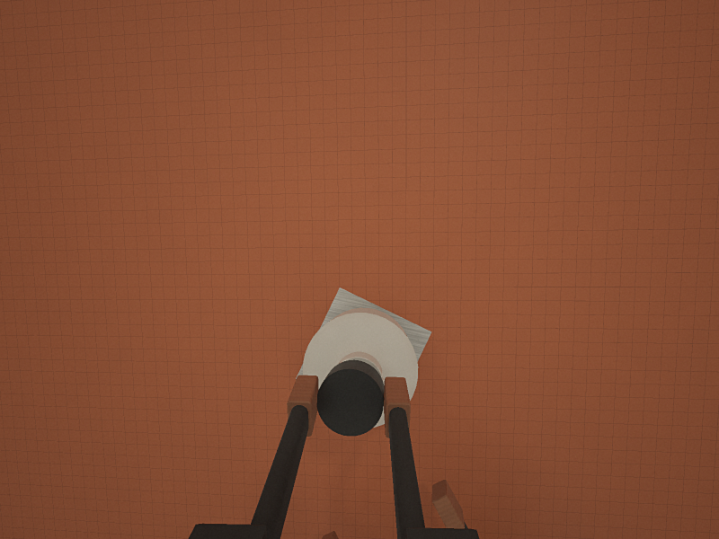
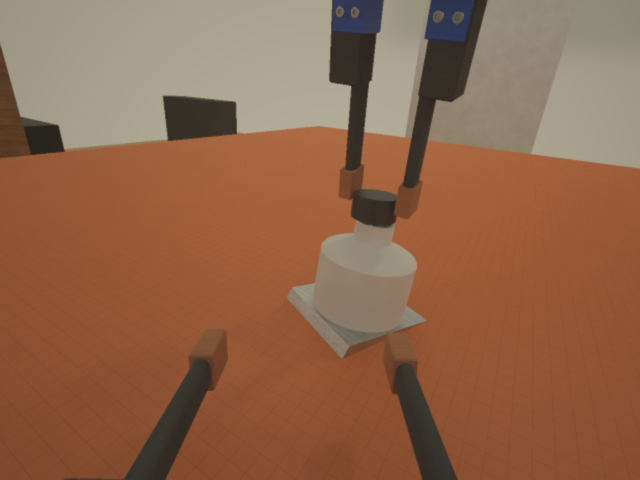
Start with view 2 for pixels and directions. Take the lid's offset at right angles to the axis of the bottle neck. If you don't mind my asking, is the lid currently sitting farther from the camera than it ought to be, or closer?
closer
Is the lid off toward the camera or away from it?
toward
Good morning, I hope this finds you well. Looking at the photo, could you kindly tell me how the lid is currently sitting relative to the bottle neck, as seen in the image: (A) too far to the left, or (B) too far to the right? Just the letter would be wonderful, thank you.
A
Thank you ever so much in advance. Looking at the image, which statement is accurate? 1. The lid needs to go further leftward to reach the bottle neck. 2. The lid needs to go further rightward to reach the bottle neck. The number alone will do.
2
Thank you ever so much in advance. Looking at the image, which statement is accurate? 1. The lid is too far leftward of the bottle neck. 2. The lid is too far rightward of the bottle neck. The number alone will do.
1
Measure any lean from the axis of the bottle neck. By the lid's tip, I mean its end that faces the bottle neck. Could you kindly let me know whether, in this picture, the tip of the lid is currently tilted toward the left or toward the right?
The tip is tilted toward the right.
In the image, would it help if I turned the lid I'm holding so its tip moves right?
No
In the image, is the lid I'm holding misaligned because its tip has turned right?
Yes
